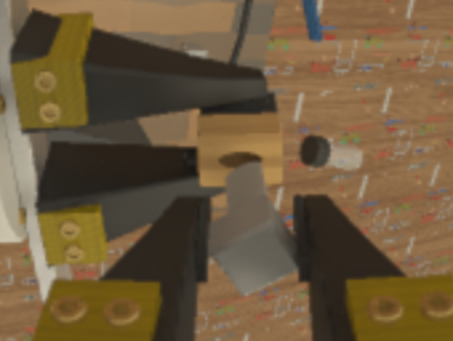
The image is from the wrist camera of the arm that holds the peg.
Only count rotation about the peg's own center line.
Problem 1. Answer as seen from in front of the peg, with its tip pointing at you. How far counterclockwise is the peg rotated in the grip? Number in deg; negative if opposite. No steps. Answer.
-29
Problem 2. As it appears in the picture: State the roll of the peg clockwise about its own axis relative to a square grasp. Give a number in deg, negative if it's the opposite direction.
-29
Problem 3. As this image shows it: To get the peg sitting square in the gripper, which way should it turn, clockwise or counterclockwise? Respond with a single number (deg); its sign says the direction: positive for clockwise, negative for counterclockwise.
29
